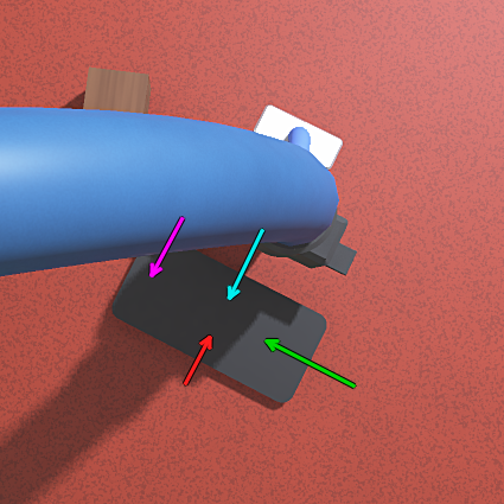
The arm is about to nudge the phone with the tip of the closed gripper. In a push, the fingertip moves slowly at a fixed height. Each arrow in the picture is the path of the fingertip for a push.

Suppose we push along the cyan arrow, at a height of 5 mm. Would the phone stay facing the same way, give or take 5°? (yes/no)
yes
